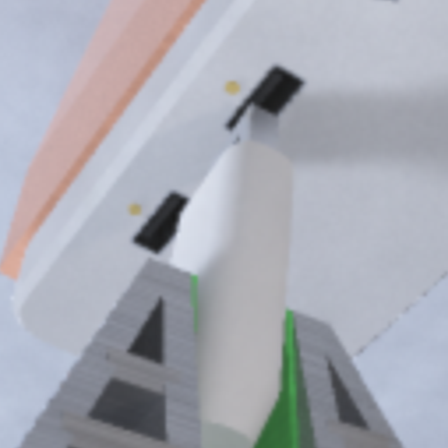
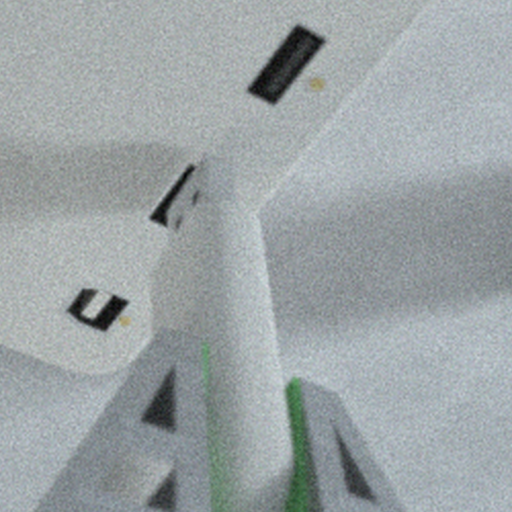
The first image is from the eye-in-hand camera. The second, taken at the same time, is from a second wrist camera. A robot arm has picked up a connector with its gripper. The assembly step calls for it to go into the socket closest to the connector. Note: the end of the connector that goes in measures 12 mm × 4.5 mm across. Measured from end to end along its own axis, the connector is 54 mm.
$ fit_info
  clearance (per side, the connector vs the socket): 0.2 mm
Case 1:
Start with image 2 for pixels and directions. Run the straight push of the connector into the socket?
Not yet. Tilt the connector's back end 3° left and 2° toward the camera, pivoting on its tip. Twist it 4° clockwise, as seen from its back end. Move the connector 2.5 mm left and 4.3 mm away from the camera. Then push it straight in.
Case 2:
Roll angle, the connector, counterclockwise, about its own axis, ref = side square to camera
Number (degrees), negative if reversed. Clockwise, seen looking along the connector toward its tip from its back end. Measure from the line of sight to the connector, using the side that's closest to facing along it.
-30
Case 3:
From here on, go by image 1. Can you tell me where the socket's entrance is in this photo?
(264, 104)
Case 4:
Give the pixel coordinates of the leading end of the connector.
(244, 141)
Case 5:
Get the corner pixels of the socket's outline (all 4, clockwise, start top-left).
(275, 64), (305, 81), (254, 142), (225, 126)
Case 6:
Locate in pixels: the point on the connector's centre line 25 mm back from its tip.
(227, 264)
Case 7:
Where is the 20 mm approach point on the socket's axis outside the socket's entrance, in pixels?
(262, 201)
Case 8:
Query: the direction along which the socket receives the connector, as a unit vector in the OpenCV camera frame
[0.03, -0.55, 0.83]
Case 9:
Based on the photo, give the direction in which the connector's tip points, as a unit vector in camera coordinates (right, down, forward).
[0.09, -0.52, 0.85]
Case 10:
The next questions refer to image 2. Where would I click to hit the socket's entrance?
(182, 198)
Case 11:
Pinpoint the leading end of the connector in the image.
(199, 188)
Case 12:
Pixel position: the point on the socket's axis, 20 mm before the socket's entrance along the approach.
(179, 297)
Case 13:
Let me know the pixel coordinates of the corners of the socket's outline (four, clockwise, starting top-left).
(189, 162), (218, 176), (174, 231), (146, 219)
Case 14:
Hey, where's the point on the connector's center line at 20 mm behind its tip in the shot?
(207, 293)
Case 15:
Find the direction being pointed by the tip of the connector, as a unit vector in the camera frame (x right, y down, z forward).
[-0.09, -0.62, 0.78]
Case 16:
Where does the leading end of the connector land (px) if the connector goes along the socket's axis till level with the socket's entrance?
(199, 175)
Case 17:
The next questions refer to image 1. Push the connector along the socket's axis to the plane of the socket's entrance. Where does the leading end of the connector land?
(244, 128)
